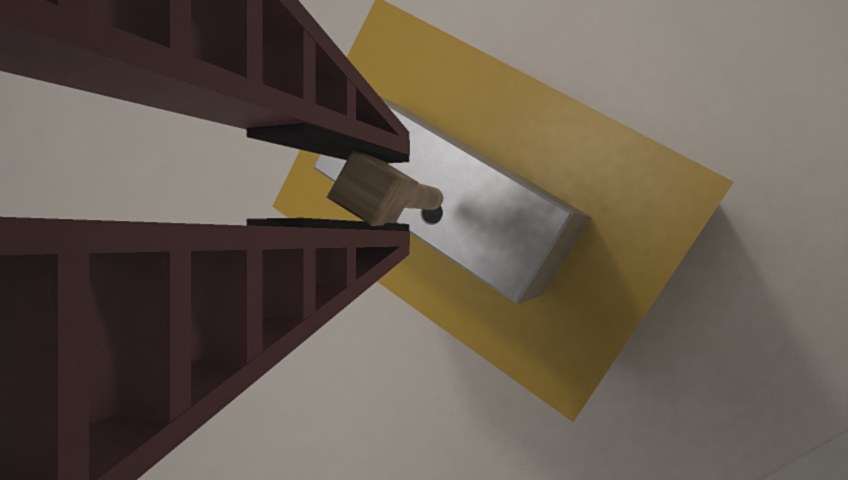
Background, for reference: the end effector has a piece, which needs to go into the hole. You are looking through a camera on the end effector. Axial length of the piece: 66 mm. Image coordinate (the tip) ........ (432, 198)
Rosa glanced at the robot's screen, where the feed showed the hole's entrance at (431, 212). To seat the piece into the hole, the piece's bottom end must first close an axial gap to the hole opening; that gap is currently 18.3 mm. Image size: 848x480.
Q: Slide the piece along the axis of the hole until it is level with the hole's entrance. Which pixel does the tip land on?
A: (455, 202)

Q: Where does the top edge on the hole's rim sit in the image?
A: (433, 202)

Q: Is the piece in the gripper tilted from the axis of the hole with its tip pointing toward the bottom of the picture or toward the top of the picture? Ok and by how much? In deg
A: 0 degrees

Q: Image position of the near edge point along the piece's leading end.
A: (443, 199)

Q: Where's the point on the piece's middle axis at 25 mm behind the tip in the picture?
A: (412, 195)

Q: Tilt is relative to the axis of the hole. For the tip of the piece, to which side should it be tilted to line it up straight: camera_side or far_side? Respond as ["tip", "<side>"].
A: ["tip", "camera_side"]

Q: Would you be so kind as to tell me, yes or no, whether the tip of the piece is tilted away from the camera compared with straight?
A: Yes

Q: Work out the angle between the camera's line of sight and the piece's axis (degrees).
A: 11

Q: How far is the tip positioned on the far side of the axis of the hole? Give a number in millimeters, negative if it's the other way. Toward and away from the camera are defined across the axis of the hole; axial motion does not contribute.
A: -7.2

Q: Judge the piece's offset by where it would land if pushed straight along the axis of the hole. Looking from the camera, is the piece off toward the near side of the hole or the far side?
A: Near side

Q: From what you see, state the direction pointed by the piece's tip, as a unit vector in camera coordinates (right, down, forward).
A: [0.20, -0.04, 0.98]

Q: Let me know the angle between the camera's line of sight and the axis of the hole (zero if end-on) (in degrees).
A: 23

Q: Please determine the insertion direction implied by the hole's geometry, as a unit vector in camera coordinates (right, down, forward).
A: [0.39, 0.00, 0.92]
